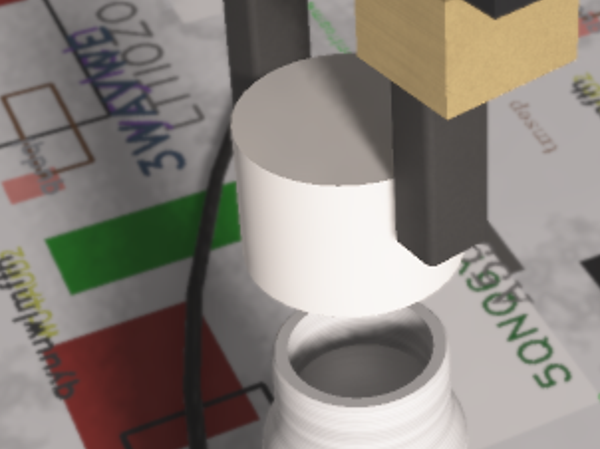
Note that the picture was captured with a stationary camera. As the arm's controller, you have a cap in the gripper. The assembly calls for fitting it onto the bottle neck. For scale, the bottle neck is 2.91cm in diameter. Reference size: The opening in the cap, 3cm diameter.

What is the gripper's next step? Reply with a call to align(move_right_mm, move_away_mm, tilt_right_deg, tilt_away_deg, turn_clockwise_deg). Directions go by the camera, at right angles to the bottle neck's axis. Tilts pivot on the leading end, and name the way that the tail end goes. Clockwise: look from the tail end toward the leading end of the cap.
align(0.2, 0.1, 0, 0, 0)
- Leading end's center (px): (354, 243)
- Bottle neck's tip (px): (360, 345)
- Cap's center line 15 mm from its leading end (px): (349, 165)
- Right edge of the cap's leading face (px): (464, 237)
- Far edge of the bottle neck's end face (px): (357, 289)
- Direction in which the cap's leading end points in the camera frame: [0.03, 0.87, 0.50]
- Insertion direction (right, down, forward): [0.03, 0.87, 0.50]
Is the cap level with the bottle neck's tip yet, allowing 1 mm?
No
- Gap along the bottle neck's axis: 21.2 mm
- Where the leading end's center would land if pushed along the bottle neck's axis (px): (359, 346)
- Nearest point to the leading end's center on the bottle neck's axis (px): (355, 243)
